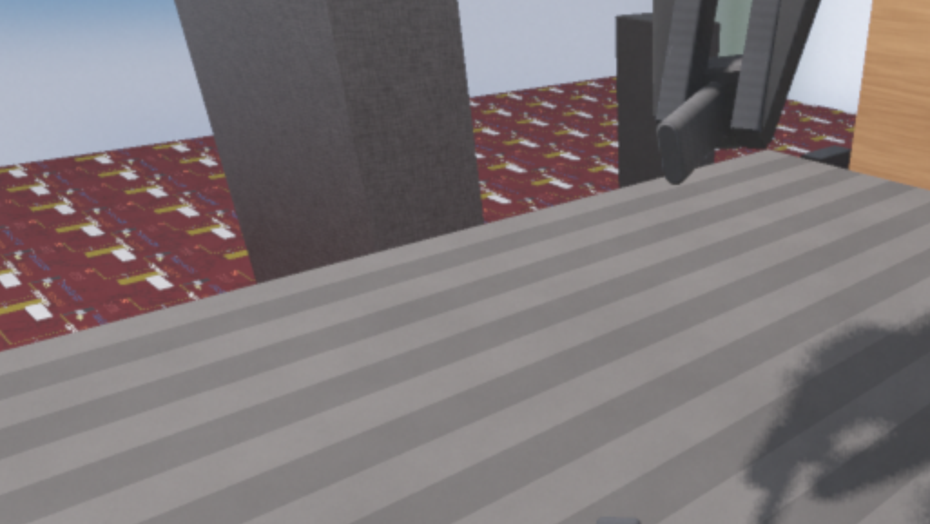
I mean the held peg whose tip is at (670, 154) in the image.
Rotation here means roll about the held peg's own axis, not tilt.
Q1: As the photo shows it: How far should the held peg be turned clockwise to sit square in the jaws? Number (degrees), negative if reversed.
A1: 10.1
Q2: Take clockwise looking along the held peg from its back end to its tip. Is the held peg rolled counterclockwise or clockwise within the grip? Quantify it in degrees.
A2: 10.1° clockwise
